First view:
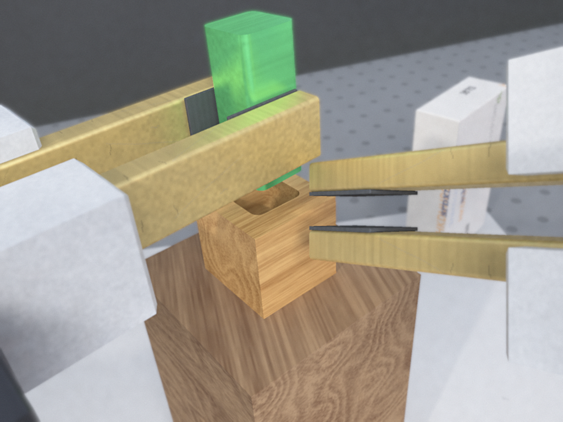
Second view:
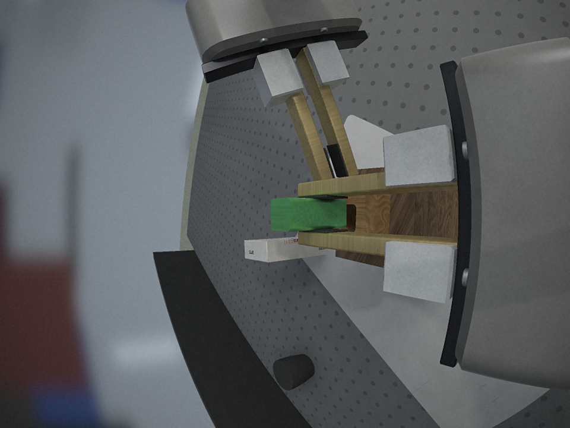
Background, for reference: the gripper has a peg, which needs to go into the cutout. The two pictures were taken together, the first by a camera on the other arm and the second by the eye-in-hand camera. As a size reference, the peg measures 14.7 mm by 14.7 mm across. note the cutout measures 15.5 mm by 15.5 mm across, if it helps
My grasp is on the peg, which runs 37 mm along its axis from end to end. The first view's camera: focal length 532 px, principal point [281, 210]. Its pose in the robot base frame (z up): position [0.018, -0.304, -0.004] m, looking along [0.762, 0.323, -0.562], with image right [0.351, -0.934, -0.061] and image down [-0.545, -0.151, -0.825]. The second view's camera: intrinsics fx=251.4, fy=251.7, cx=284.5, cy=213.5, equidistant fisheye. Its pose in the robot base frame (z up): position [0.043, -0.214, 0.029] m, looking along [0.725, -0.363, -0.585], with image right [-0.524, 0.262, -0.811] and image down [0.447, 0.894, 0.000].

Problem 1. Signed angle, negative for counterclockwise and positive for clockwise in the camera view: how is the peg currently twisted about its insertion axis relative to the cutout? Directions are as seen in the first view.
-3°

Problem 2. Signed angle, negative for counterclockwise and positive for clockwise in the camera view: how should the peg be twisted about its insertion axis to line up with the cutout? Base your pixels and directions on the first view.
3°

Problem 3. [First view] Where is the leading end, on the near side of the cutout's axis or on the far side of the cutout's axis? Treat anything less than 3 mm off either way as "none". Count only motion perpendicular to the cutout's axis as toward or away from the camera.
none

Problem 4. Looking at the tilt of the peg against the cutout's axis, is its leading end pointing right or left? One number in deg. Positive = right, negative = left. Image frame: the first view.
1

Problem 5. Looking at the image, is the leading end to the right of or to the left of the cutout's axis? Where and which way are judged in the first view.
right

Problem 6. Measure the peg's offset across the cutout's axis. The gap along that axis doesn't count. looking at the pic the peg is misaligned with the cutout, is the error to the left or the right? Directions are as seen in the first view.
to the right
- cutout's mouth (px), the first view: [262, 193]
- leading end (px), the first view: [264, 170]
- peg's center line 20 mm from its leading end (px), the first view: [256, 96]
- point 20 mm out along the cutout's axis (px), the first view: [255, 124]
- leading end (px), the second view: [336, 213]
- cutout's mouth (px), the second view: [345, 217]
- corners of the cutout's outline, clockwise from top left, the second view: [335, 203], [356, 204], [355, 233], [334, 230]
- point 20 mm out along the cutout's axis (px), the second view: [319, 218]
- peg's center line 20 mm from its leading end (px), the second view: [308, 214]
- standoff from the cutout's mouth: 0.8 cm
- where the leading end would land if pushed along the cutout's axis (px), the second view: [345, 213]
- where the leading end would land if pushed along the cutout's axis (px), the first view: [266, 197]
